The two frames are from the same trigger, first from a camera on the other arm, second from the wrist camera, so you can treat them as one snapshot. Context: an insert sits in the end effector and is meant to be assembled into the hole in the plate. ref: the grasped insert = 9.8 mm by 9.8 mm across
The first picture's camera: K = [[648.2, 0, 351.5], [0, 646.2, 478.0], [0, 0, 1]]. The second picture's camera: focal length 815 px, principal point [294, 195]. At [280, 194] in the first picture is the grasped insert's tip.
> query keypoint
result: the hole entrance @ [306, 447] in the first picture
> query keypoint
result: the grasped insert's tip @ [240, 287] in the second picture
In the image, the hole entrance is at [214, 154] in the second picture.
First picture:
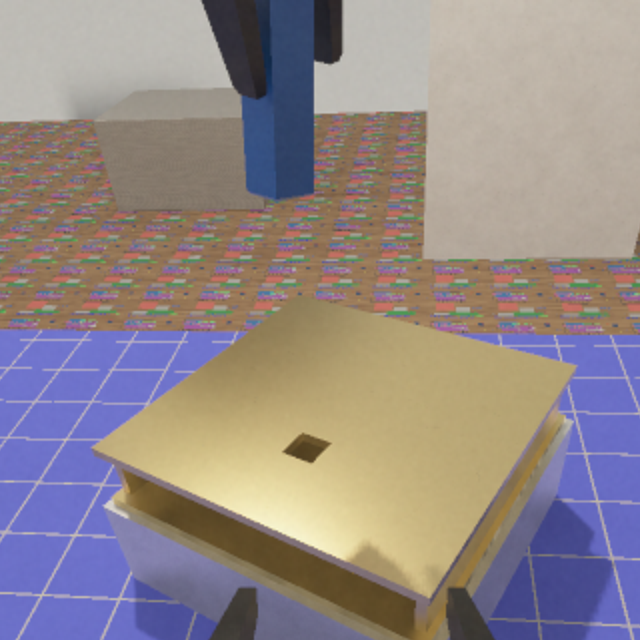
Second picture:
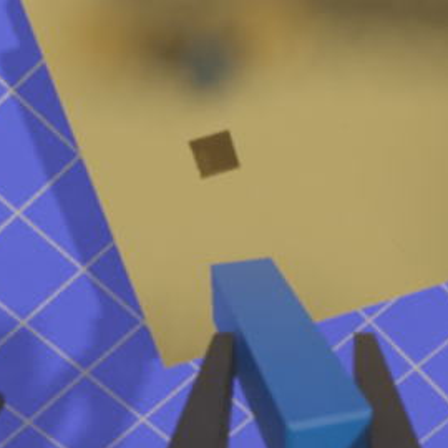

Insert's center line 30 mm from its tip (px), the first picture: [274, 15]
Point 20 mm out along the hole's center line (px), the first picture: [299, 387]
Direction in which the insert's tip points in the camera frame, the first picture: [-0.03, 0.81, 0.58]
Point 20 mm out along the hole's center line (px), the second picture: [219, 183]
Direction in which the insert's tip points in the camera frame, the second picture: [-0.28, -0.31, 0.91]
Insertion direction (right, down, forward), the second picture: [-0.14, -0.36, 0.92]
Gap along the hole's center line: 67.6 mm
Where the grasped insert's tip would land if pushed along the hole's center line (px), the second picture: [218, 156]
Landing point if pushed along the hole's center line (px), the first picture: [310, 446]
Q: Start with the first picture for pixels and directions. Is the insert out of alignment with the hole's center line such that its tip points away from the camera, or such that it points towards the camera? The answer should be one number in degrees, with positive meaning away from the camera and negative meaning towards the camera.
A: -7
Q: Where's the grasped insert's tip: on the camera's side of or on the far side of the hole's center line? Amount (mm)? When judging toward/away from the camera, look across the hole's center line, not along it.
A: Far side, 0.2 mm
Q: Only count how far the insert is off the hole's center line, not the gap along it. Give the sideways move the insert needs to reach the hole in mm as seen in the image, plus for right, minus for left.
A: -0.9 mm
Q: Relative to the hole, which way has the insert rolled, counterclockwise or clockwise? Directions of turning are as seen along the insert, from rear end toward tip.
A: Clockwise
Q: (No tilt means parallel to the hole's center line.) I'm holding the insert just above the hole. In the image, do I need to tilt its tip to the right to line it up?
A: Yes
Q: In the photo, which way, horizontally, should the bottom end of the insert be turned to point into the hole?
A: Right
